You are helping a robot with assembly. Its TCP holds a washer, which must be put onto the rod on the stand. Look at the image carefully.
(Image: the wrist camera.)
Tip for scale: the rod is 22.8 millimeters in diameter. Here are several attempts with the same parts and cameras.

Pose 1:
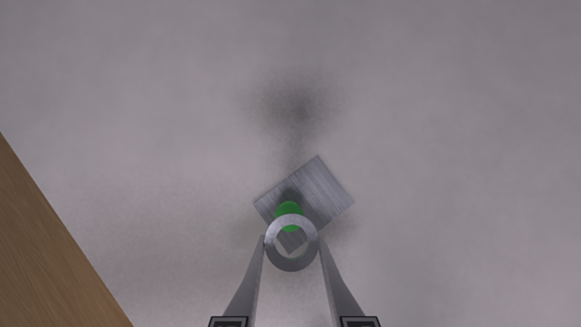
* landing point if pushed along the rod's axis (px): (290, 236)
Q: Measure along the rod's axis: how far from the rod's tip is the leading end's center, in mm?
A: Can't tell exactly from nearly end-on: about 12 to 30 mm. A look from the side would help.

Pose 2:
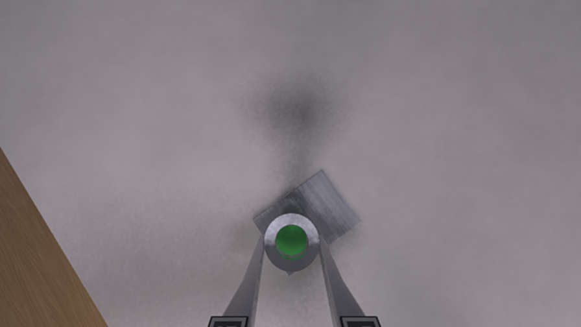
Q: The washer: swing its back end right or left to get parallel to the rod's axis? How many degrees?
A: 0.0°
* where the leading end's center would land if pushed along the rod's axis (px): (291, 238)
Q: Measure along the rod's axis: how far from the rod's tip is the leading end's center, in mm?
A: Can't tell exactly from nearly end-on: about 4 to 21 mm. A look from the side would help.

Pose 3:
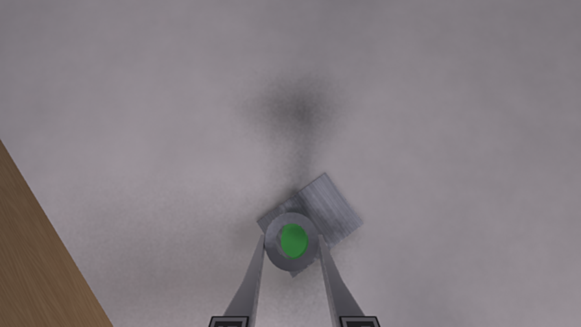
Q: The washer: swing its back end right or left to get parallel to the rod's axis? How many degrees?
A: 10.7° left
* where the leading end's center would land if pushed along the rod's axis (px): (290, 237)
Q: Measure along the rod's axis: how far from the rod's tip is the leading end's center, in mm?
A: Can't tell exactly from nearly end-on: about 7 to 24 mm. A look from the side would help.

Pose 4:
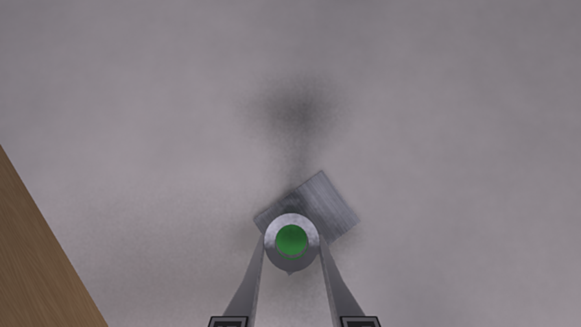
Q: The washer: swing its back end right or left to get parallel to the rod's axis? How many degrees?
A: 0.0°
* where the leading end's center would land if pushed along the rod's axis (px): (291, 238)
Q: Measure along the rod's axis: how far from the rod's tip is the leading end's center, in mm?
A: Can't tell exactly from nearly end-on: about 5 to 22 mm. A look from the side would help.

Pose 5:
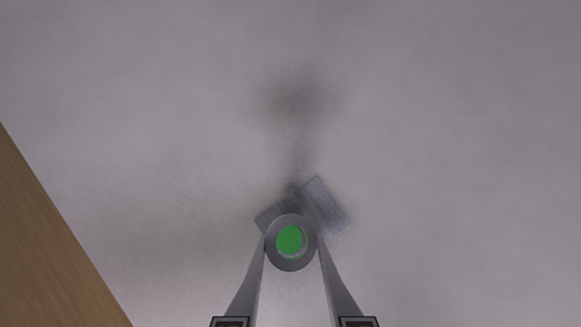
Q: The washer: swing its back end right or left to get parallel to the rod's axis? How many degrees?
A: 16.2° left
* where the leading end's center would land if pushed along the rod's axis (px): (289, 233)
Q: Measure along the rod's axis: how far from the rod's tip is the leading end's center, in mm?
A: Can't tell exactly from nearly end-on: about 25 to 44 mm. A look from the side would help.

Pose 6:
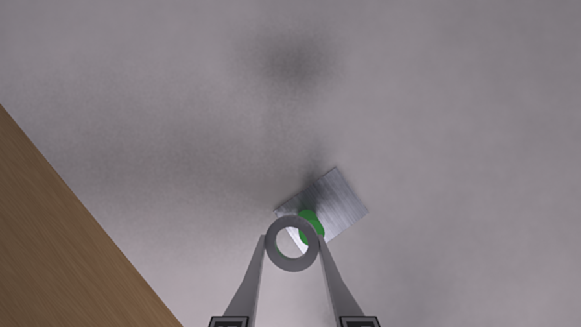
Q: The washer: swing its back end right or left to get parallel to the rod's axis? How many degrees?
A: 10.6° right
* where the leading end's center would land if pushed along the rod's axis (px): (291, 227)
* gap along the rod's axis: 31.9 mm

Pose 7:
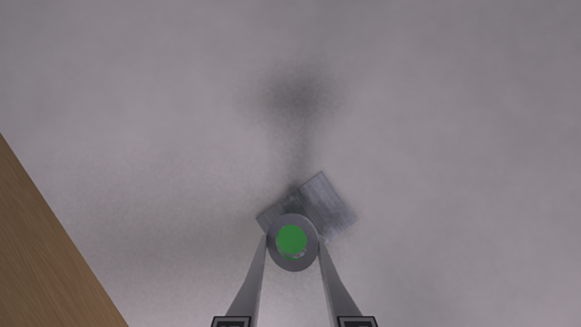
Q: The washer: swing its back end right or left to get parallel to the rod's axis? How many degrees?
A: 20.7° right
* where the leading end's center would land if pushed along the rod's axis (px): (292, 235)
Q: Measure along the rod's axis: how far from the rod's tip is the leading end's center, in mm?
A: Can't tell exactly from nearly end-on: about 15 to 33 mm. A look from the side would help.

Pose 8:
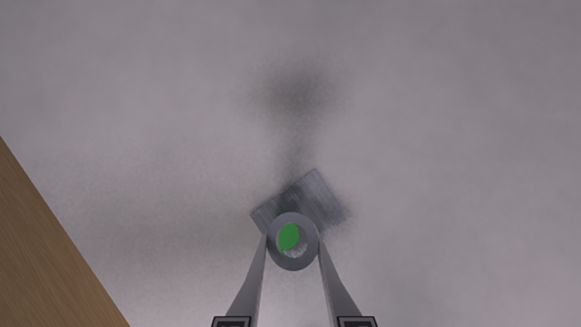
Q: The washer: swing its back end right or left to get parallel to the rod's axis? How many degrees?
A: 20.0° right
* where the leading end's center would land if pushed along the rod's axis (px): (292, 233)
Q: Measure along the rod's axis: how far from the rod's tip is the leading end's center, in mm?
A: Can't tell exactly from nearly end-on: about 18 to 36 mm. A look from the side would help.
